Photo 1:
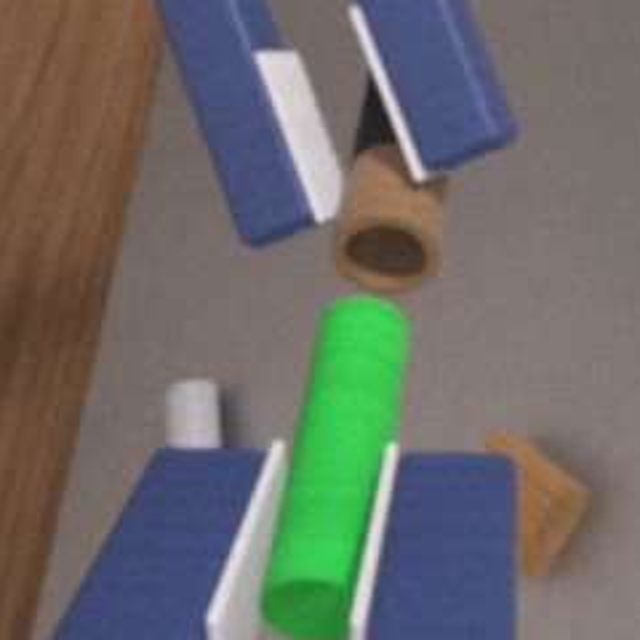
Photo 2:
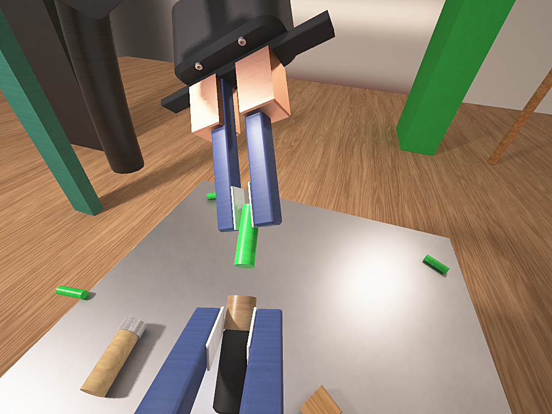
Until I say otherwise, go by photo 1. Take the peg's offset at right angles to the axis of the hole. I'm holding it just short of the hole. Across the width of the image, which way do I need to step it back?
To the right.
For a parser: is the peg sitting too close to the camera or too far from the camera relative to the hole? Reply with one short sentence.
It is too close to the camera.
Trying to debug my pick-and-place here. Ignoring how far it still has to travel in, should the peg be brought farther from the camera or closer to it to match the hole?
Farther
